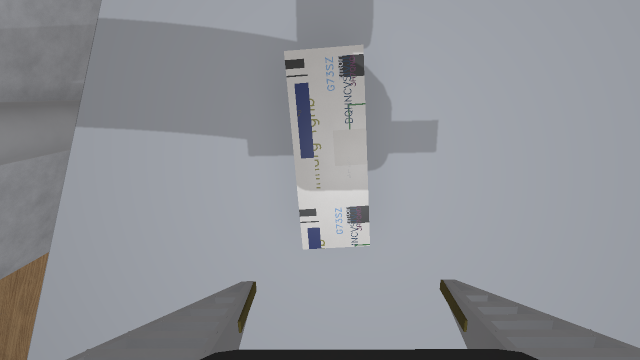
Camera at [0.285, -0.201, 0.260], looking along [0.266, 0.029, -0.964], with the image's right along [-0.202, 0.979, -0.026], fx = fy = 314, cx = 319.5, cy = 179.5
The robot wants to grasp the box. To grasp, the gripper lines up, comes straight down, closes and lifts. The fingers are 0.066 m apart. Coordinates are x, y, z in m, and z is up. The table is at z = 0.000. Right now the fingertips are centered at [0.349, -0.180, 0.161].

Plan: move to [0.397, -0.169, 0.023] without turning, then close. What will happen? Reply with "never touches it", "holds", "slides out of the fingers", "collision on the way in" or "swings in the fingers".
holds

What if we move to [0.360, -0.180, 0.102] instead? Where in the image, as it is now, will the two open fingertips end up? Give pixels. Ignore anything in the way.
[276, 240] and [396, 239]
